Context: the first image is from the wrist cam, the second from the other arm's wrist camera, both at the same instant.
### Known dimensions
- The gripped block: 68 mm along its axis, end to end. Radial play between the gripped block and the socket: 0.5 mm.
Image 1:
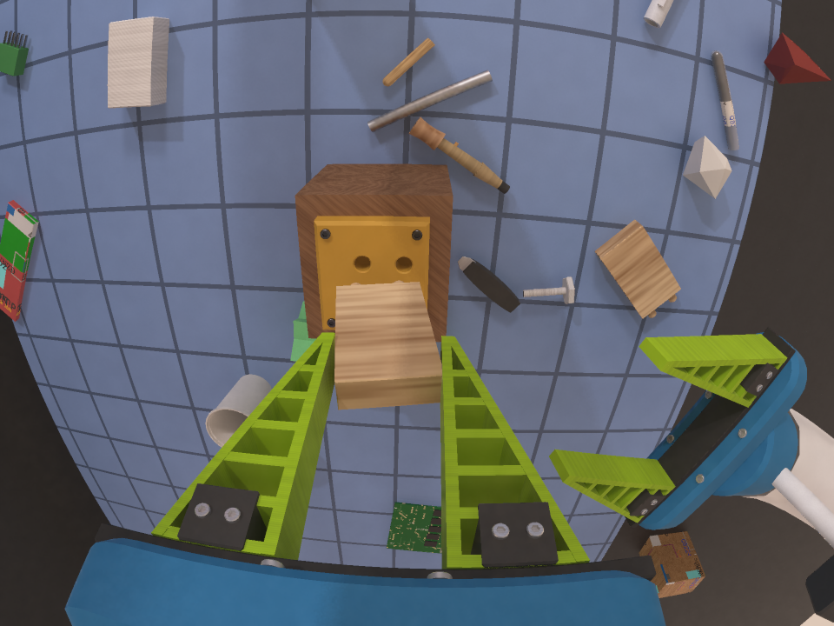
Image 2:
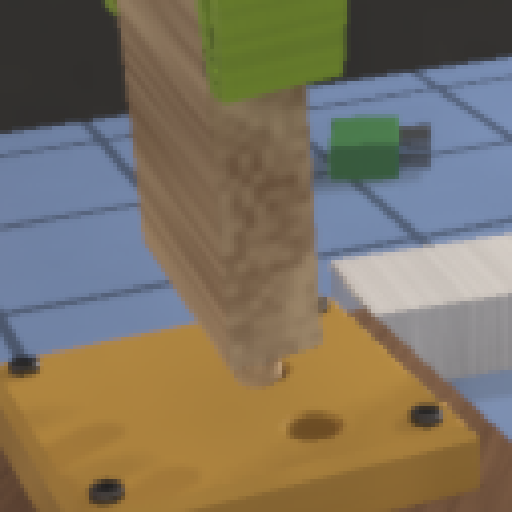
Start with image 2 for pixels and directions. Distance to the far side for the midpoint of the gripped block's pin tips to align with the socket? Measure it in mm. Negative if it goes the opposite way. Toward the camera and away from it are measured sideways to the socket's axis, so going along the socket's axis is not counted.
0.6
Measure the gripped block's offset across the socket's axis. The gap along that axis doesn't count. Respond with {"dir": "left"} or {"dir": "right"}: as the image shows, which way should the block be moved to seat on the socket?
{"dir": "right"}
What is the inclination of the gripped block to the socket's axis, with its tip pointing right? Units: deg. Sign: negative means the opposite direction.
1
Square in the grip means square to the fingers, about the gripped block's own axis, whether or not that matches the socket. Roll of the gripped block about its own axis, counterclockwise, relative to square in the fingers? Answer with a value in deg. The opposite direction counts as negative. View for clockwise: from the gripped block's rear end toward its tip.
0
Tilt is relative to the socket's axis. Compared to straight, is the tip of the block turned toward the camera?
No
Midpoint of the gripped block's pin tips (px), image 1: (377, 287)
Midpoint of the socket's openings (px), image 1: (382, 264)
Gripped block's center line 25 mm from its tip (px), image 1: (381, 318)
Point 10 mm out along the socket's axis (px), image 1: (380, 273)
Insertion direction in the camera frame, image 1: [0.02, -0.48, 0.88]
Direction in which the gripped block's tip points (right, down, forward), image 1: [-0.13, -0.55, 0.82]
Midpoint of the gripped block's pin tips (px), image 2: (233, 340)
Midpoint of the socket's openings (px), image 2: (286, 397)
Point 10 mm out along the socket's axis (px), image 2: (283, 332)
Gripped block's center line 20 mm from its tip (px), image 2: (222, 218)
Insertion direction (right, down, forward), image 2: [0.02, 0.95, 0.32]
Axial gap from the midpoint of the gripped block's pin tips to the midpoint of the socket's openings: 9.5 mm
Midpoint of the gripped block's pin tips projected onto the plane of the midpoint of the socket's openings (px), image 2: (236, 402)
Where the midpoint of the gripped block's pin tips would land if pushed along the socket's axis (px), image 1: (379, 278)
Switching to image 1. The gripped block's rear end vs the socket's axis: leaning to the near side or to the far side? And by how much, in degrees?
3° to the far side
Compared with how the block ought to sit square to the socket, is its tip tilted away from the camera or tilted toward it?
Toward it
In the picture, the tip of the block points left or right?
left
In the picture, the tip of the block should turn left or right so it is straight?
right
